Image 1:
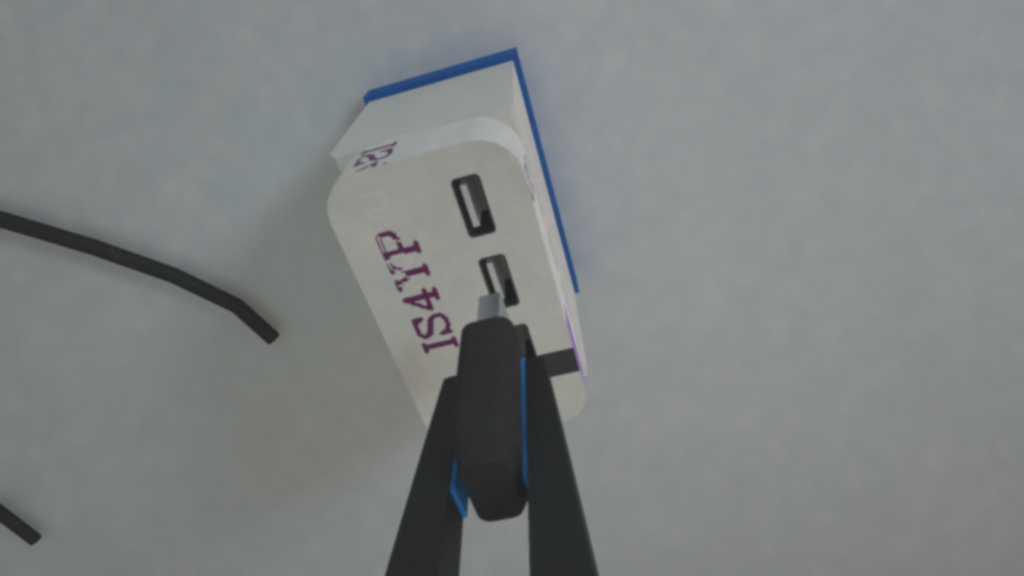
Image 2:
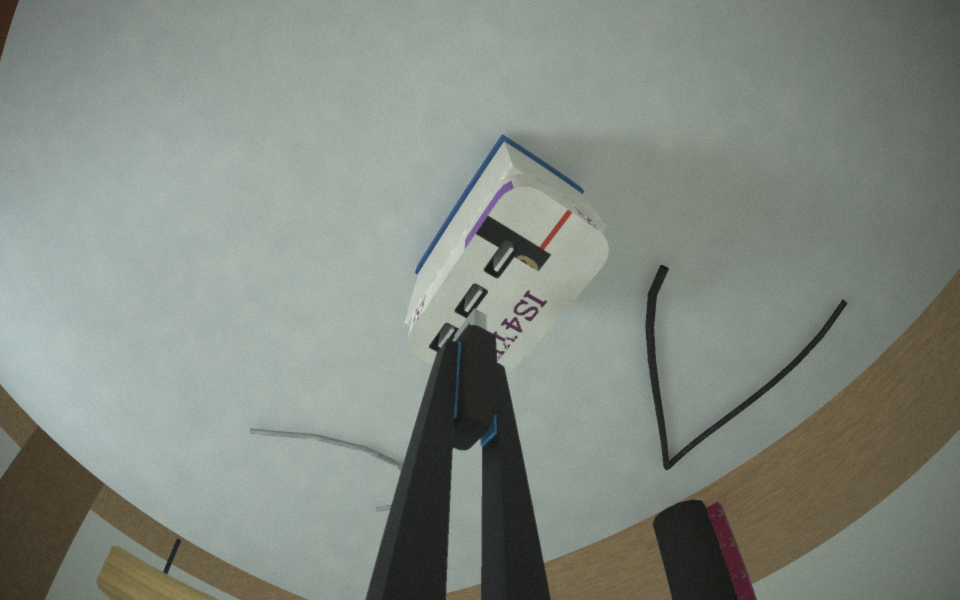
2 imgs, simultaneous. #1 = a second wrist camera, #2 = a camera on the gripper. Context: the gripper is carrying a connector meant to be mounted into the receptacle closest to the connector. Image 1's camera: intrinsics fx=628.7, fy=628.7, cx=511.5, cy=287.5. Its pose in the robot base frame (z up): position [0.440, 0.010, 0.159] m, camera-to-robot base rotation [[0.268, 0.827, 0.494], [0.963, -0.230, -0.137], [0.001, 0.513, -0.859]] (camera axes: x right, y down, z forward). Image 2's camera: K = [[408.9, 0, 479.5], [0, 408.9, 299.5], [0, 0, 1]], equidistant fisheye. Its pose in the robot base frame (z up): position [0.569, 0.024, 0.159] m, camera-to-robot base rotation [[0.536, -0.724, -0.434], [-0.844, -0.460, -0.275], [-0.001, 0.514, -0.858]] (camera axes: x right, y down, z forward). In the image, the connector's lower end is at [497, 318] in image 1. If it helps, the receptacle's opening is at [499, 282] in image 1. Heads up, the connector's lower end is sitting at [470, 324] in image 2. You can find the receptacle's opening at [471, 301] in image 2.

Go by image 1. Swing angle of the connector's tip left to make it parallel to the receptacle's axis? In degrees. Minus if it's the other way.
0
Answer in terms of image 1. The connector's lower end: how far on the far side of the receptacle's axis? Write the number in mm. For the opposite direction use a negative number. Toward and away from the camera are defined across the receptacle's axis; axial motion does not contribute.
+0.1
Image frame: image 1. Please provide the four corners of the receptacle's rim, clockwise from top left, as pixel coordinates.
[479, 260], [502, 255], [518, 303], [496, 308]
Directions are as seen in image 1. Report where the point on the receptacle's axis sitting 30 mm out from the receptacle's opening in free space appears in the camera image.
[496, 366]
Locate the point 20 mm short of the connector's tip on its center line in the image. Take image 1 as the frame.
[495, 381]
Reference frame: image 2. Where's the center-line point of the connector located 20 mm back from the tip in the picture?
[468, 366]
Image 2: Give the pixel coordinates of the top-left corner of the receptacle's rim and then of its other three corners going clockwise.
[474, 283], [487, 291], [467, 317], [455, 311]
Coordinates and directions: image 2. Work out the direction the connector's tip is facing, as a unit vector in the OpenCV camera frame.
[0.00, -0.51, 0.86]
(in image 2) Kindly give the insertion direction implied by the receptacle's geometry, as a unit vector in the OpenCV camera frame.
[0.00, -0.51, 0.86]
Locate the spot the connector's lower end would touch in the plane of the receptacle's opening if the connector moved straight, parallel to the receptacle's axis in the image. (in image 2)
[471, 301]
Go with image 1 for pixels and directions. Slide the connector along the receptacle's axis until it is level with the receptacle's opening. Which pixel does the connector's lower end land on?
[499, 282]
